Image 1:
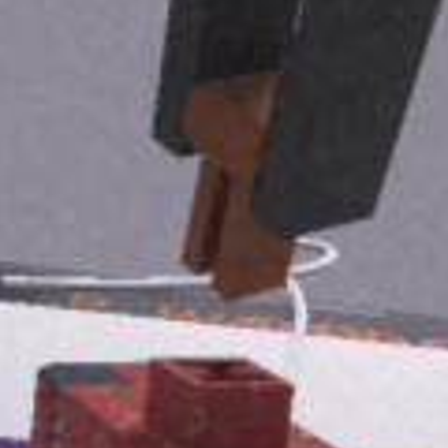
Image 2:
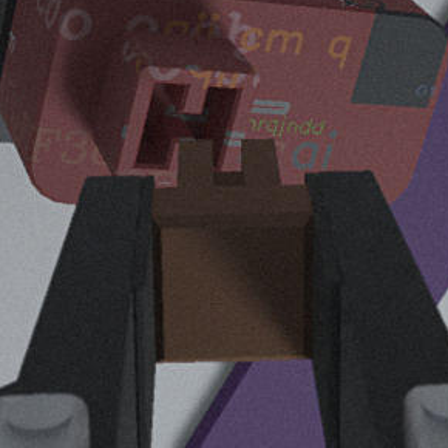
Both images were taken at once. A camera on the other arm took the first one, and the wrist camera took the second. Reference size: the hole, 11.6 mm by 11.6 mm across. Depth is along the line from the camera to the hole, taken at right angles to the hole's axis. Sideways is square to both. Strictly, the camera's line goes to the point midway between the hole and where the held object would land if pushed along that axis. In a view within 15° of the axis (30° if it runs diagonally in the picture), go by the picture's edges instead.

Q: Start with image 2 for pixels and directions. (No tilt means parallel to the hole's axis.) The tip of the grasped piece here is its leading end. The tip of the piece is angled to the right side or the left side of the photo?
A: It is angled to the right side.

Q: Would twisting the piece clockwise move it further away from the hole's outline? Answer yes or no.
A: No

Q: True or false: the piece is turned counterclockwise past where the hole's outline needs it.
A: True

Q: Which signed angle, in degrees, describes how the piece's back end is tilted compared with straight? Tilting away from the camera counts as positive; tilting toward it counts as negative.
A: -19°
